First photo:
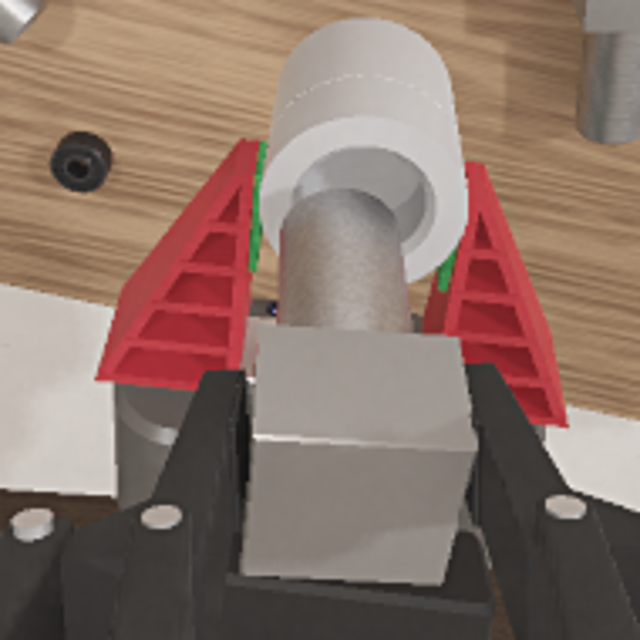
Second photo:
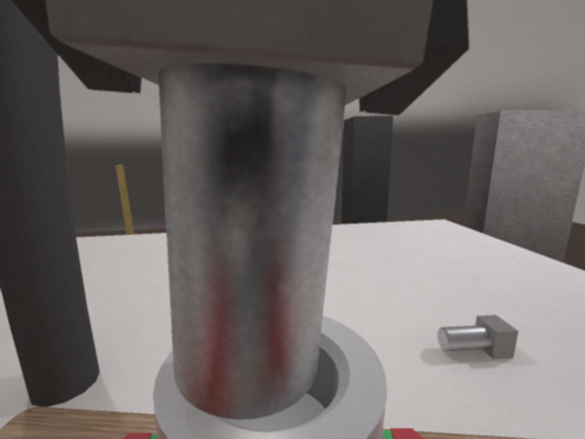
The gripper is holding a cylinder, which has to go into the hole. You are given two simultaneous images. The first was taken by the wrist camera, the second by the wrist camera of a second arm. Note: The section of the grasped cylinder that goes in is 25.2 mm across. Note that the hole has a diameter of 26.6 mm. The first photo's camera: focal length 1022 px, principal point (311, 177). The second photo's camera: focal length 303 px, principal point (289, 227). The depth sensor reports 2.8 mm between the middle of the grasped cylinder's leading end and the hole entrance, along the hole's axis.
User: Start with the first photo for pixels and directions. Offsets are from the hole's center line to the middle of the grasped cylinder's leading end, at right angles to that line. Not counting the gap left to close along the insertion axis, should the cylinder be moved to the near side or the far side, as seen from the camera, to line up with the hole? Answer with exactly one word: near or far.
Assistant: near
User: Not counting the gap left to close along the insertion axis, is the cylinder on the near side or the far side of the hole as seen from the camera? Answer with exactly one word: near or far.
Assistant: far
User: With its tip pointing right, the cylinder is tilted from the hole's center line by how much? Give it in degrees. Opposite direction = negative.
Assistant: -2.9
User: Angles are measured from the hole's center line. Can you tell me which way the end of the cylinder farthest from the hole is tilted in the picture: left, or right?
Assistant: Right
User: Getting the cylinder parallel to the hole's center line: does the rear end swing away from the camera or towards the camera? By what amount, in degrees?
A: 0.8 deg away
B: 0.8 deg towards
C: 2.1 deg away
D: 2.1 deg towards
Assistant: D
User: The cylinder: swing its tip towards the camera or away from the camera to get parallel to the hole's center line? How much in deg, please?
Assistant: Away, 2.1 deg
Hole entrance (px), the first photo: (363, 208)
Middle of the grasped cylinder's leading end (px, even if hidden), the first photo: (339, 232)
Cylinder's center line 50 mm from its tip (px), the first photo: (348, 410)
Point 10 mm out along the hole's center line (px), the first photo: (363, 236)
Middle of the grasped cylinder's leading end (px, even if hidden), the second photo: (247, 367)
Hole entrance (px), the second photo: (272, 363)
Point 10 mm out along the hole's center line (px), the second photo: (272, 318)
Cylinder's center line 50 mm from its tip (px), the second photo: (256, 66)
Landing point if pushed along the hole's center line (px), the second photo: (247, 380)
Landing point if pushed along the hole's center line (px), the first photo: (339, 224)
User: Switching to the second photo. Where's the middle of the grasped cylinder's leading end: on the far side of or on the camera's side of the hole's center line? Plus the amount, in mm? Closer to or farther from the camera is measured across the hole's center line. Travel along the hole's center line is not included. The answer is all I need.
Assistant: Camera's side, 4.2 mm
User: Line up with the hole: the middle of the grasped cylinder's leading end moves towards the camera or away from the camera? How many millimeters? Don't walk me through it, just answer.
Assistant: Away, 4.2 mm
